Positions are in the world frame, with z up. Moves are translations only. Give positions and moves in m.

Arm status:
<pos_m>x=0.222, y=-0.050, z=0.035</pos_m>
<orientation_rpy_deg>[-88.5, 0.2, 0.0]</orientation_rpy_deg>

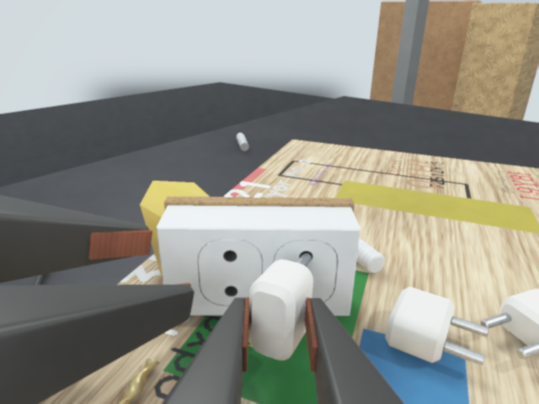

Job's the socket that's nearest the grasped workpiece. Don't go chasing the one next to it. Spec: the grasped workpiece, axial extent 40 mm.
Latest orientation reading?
[-88.5, 0.2, 0.0]
